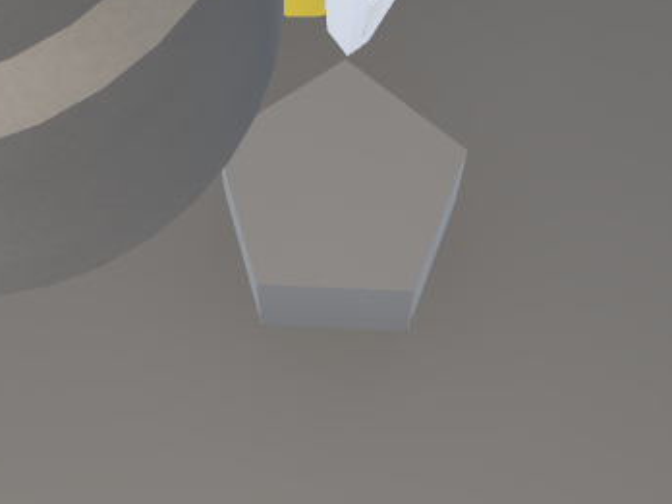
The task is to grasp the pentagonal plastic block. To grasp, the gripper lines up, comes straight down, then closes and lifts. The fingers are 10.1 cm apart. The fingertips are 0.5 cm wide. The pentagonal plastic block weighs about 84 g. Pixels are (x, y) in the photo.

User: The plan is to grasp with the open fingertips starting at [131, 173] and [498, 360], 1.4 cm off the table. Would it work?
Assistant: Yes
